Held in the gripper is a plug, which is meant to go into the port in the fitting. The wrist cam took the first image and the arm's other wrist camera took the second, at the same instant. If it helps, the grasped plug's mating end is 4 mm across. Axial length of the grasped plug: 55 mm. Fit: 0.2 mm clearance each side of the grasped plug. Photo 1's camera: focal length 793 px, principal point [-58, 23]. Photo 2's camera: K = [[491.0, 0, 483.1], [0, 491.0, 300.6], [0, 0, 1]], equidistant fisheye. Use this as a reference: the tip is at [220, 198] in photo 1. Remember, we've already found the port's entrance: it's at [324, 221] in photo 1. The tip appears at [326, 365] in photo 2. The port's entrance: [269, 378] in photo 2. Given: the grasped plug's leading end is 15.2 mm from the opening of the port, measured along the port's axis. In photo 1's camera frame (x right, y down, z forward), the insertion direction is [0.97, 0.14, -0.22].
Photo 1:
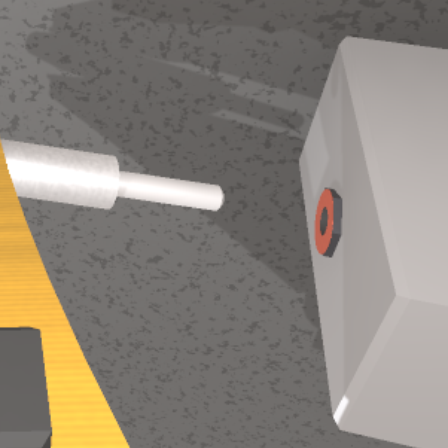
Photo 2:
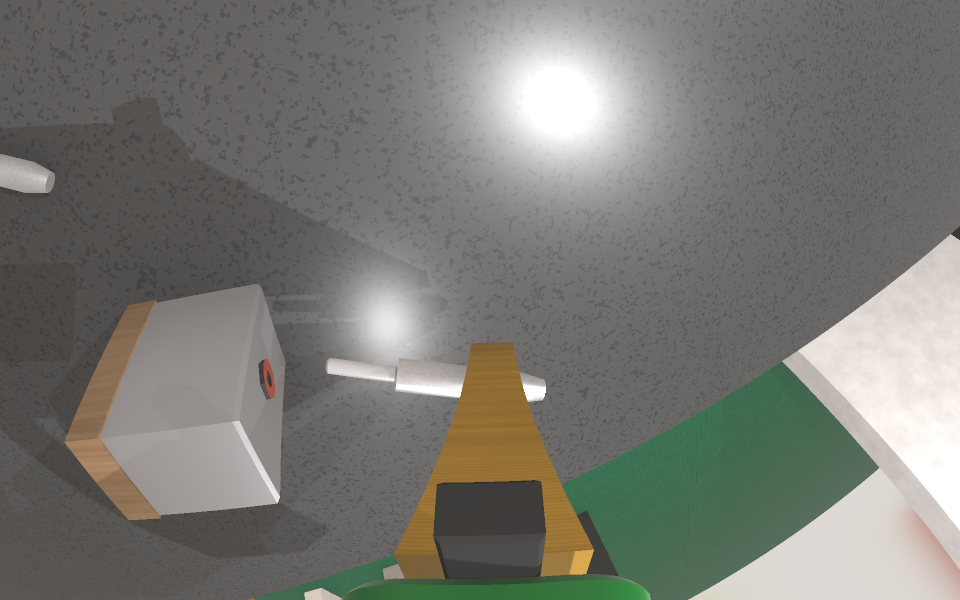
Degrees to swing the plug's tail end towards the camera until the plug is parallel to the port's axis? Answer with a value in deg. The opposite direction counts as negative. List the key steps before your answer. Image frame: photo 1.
If it were straight, the plug would be seen about 82° from end-on
It's seen about 65° from end-on
Its tail end leans 82 - 65 = 17° closer to the camera, so its tip points farther from the camera
Final answer: -17
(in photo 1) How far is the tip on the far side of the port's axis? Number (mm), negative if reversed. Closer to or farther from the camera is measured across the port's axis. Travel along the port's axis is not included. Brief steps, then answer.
Photo 1: tip at [220, 198], port at [324, 221]
Photo 2: tip at [326, 365], port at [269, 378]
Let g be the gap along the axis, d the offset away from photo 1's camera, and s the offset downward in photo 1
s ≈ -0.6 mm
In photo 1 it looks 15.0 mm out along the axis: 0.97 g + 0.25 d = 15.0
In photo 2 it looks -0.9 mm across the axis (down is positive): -1.0 d - 0.06 s = -0.9
Solving: g = 15.2 mm, d = 0.9 mm
Final answer: 0.9
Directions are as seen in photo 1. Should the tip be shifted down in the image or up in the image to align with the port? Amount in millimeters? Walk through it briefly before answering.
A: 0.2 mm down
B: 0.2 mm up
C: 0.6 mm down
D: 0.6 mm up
Tip at [220, 198], port at [324, 221]
Gap along the axis ≈ 15.2 mm
Pushed straight in, it lands at [322, 216]
Its miss has a component of 4.1 px up in the image
Scale that way ≈ 6.59 px/mm
Offset = 4.1 / 6.59 = 0.6 mm
Final answer: C
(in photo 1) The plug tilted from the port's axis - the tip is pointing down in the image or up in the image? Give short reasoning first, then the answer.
Tip at [220, 198]
30 mm back along its center line: [36, 171]
If it were straight, that would be at [33, 165]
The difference has a component of 5.7 px down in the image
At about 6.27 px/mm, that's 5.7 / 6.27 = 0.9 mm
Its tail end leans asin(0.9 / 30) = 2° that way, so its tip points up in the image
Final answer: Up
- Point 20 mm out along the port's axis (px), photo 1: [189, 196]
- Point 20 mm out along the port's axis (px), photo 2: [345, 366]
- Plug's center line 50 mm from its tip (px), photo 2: [523, 388]
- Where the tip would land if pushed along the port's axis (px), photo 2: [269, 374]
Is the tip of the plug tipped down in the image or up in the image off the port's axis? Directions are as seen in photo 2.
Up
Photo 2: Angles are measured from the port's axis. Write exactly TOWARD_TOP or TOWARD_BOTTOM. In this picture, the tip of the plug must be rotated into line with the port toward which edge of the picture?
TOWARD_BOTTOM
